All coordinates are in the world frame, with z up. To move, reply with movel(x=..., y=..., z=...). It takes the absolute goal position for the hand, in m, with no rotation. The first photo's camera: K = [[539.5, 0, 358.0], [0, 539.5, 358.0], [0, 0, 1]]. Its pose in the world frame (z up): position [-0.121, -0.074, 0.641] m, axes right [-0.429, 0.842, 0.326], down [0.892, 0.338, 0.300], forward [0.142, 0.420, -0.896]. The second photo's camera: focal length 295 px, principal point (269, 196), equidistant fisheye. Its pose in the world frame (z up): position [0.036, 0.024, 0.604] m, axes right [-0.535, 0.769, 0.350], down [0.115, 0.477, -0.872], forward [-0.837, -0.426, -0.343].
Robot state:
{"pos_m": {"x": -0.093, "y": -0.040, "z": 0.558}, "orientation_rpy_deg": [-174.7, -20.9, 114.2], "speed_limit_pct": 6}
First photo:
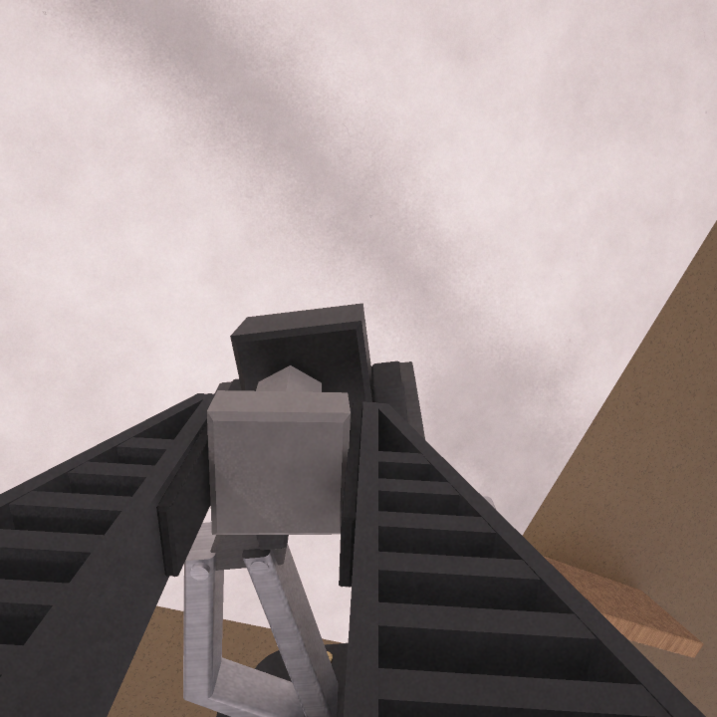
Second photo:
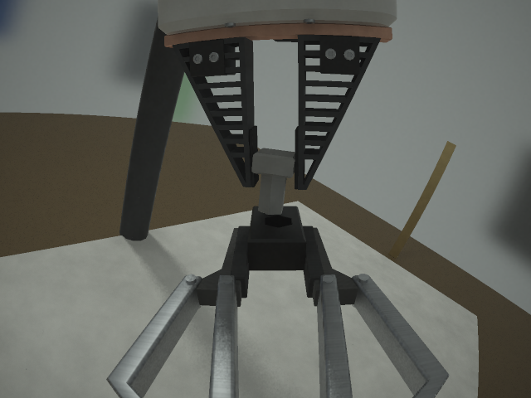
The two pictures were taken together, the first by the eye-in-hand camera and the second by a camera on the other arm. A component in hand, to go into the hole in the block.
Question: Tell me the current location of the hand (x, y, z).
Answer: {"x": -0.093, "y": -0.040, "z": 0.558}
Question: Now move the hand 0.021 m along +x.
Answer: movel(x=-0.072, y=-0.040, z=0.558)
